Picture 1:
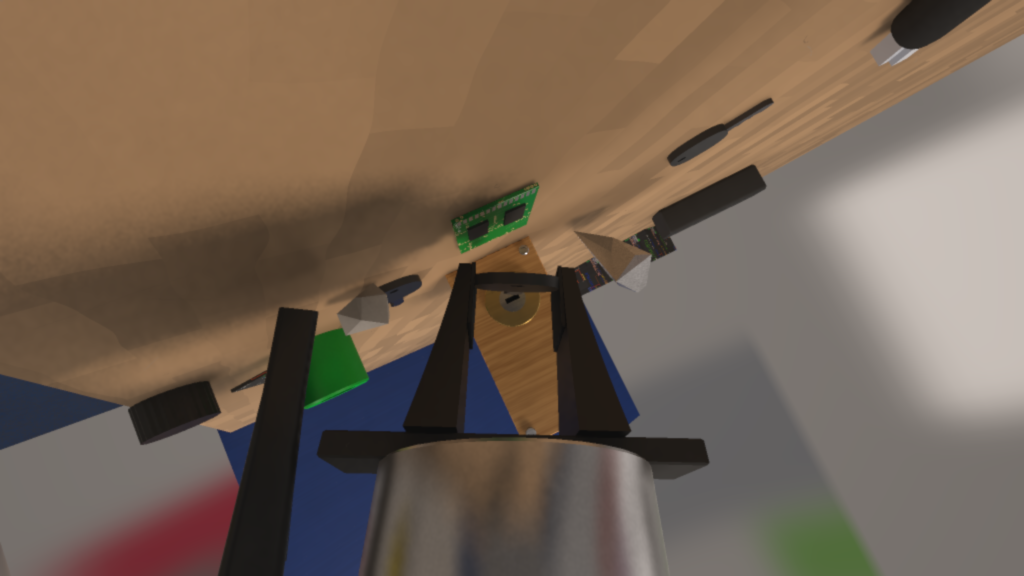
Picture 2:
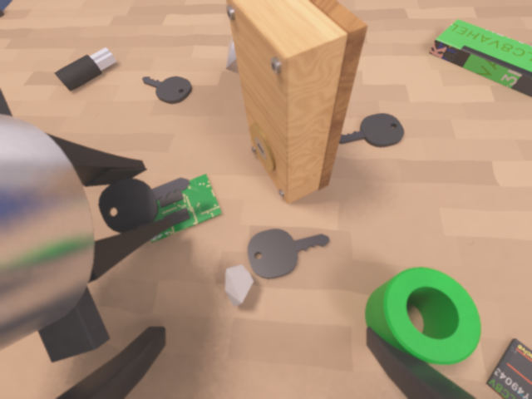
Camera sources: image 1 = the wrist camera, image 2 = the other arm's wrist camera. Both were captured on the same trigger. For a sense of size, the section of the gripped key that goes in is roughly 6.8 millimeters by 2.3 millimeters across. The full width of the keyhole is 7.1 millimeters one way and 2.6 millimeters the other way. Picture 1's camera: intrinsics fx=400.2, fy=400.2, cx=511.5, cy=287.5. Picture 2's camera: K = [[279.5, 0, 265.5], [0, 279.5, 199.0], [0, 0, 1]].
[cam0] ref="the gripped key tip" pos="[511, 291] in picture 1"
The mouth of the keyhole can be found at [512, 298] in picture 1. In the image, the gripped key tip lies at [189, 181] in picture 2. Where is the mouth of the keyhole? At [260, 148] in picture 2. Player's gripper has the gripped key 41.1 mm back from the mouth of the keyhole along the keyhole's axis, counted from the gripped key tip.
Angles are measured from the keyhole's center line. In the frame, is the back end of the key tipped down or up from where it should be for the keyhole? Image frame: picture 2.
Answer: up
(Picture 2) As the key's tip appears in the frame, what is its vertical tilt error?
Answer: Tip tilted down
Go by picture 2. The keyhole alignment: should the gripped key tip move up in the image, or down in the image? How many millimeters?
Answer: 0 mm
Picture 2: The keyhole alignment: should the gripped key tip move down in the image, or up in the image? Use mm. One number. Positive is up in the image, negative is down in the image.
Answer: 0
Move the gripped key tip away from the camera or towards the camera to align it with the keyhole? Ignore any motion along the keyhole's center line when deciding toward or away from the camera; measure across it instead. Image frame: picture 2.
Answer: Away
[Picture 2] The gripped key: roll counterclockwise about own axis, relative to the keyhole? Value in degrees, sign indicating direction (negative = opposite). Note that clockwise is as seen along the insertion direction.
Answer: -28
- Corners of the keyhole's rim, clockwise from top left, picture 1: [504, 299], [517, 293], [520, 297], [507, 304]
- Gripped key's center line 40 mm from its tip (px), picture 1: [518, 279]
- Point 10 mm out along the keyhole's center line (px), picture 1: [512, 296]
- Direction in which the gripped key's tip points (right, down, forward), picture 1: [-0.04, 0.09, 0.99]
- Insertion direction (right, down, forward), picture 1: [-0.01, 0.11, 0.99]
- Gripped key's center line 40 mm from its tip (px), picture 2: [110, 213]
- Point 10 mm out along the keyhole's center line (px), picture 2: [243, 156]
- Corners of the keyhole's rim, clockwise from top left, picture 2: [257, 142], [263, 151], [263, 154], [257, 145]
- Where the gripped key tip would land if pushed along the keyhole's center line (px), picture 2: [261, 148]
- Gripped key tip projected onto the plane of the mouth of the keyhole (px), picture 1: [511, 300]
